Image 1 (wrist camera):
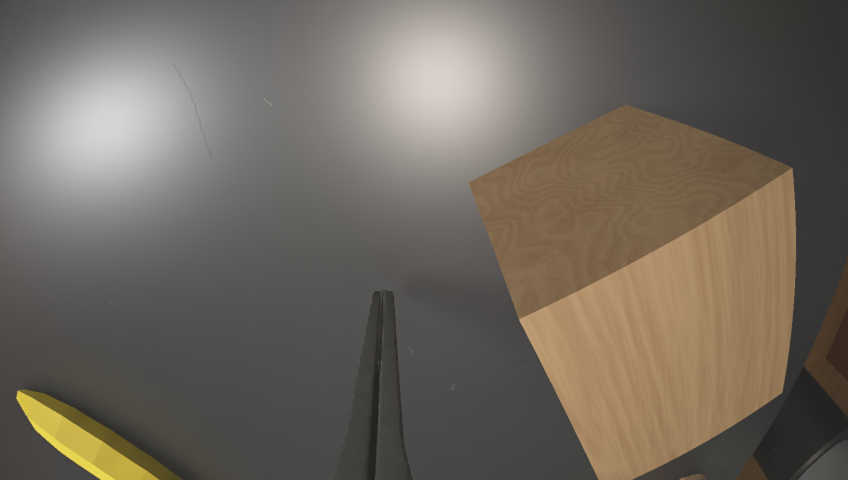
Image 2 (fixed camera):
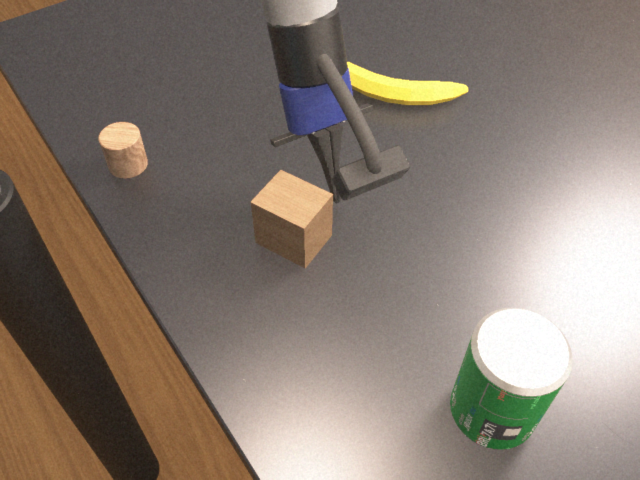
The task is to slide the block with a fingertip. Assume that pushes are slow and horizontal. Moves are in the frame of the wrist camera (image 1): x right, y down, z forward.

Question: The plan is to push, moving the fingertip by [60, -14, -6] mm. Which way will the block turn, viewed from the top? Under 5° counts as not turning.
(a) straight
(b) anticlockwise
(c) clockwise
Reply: a
